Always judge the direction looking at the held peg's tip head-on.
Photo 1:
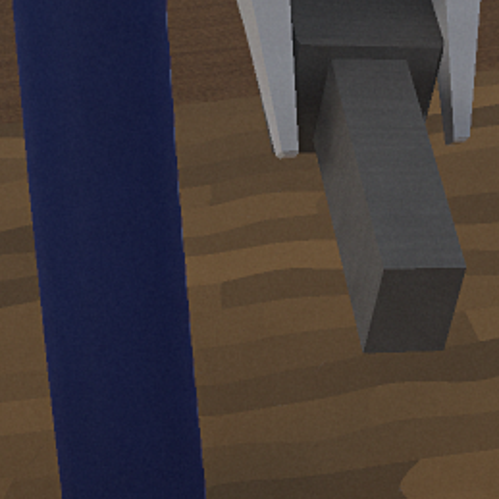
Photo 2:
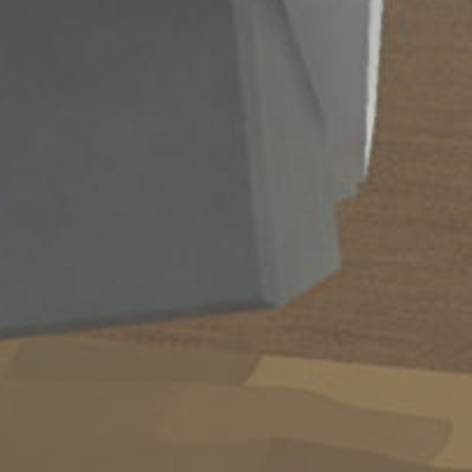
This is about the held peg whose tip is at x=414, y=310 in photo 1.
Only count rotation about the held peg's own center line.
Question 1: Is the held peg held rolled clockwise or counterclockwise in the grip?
Clockwise
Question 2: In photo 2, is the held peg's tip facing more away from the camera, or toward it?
Away
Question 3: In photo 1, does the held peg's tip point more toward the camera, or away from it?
Toward
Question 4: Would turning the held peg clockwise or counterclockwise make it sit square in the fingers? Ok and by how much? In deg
6.4° counterclockwise
